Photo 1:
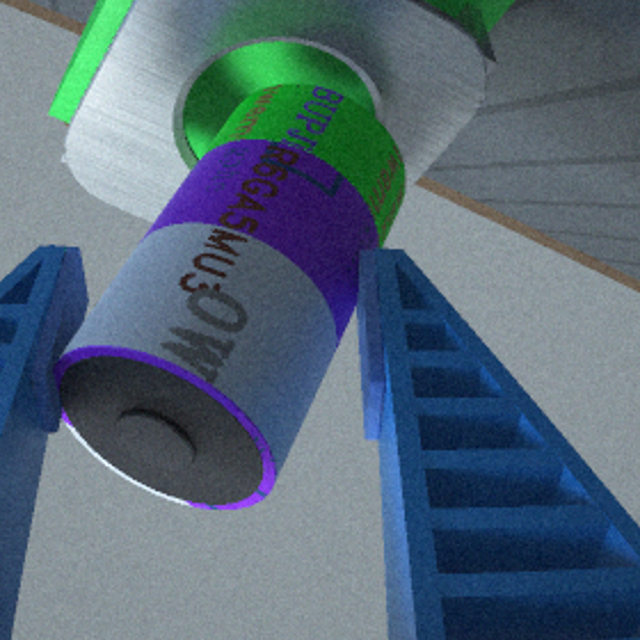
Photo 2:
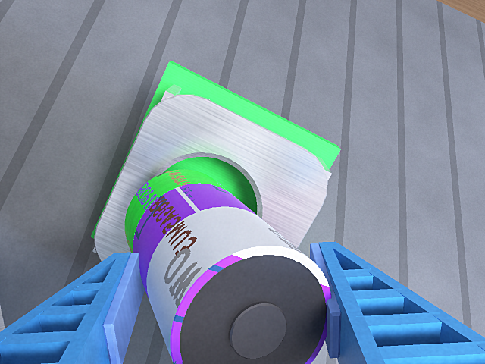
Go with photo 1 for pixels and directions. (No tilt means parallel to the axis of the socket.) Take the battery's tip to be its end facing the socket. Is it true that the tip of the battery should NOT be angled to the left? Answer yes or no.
no

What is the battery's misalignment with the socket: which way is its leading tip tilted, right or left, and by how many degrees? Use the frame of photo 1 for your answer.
Right, 20 degrees

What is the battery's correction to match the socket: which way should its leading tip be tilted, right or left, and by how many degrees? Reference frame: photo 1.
Left, 20 degrees

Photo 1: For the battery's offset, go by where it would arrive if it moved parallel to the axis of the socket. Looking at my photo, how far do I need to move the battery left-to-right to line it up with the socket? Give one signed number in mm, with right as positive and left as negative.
-6 mm

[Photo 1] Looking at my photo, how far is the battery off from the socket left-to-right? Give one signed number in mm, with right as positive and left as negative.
+6 mm
